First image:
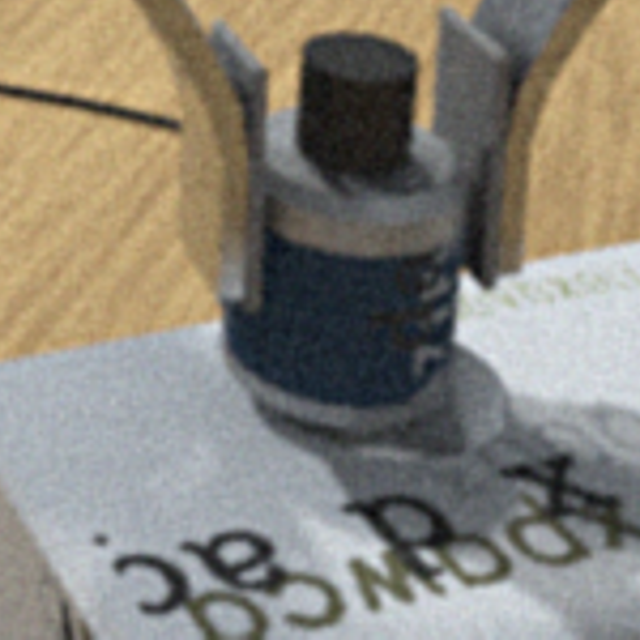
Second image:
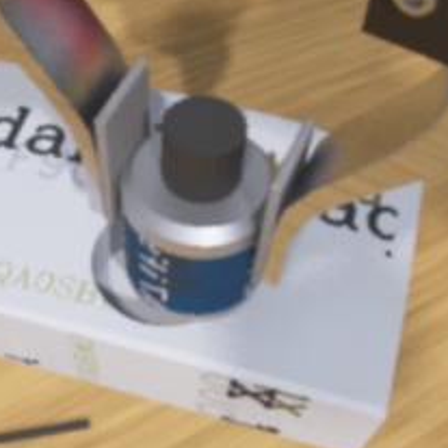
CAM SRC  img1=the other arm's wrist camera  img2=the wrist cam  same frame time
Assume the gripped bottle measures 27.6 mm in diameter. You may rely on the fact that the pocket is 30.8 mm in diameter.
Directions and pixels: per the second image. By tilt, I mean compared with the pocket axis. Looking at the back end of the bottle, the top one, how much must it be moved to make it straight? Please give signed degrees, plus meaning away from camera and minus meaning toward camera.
-2°
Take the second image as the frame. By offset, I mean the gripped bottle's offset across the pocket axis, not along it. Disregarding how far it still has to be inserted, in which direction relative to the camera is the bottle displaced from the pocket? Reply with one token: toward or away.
toward
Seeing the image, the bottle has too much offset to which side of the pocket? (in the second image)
The right
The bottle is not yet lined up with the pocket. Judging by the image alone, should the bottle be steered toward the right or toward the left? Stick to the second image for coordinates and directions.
Toward the left
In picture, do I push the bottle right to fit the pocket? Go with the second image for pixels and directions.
No
